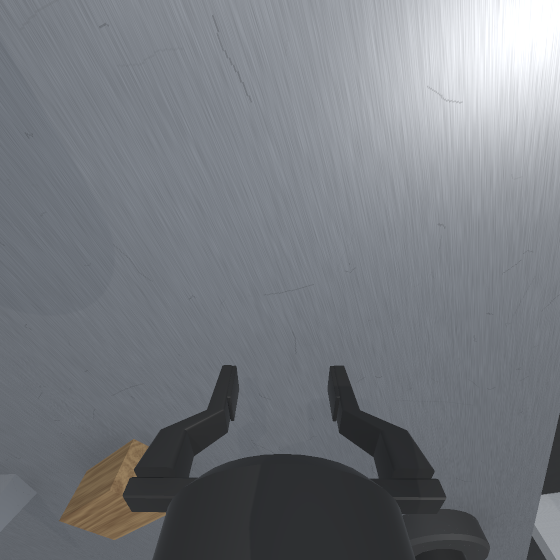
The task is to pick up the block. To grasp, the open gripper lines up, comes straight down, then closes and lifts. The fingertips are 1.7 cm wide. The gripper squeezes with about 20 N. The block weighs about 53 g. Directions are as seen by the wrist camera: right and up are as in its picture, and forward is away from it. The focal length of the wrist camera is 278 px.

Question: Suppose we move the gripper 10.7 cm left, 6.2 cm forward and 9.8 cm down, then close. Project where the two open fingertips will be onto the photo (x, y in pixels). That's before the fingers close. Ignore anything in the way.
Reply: (100, 485) and (161, 485)

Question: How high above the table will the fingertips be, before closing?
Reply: 1.6 cm

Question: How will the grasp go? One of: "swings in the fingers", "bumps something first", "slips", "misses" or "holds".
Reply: bumps something first
